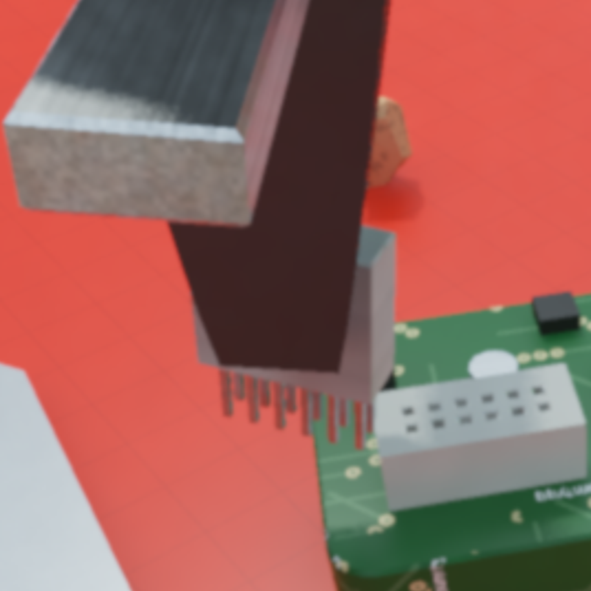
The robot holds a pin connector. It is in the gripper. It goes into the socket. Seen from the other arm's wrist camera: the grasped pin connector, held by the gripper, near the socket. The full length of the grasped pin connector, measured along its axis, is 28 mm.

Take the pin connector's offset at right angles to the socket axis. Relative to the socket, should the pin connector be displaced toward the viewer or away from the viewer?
Away from the viewer

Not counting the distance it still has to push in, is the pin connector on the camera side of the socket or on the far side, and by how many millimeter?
On the camera side, 1 mm.

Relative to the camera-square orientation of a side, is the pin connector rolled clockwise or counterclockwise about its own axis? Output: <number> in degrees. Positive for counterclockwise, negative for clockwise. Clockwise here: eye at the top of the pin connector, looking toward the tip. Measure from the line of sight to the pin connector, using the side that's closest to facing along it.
-23.9

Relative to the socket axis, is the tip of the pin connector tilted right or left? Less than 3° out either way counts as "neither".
left

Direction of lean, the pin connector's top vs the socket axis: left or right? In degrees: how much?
8.1° right

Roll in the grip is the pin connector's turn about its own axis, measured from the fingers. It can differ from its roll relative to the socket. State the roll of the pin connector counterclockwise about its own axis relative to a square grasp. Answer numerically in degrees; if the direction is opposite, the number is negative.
-16.3

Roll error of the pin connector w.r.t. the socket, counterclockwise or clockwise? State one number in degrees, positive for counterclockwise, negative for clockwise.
-26.2
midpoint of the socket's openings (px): (475, 408)
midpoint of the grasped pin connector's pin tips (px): (299, 422)
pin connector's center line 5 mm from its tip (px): (298, 391)
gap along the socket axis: 3 mm
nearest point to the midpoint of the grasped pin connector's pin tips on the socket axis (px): (473, 389)
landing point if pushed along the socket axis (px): (303, 441)
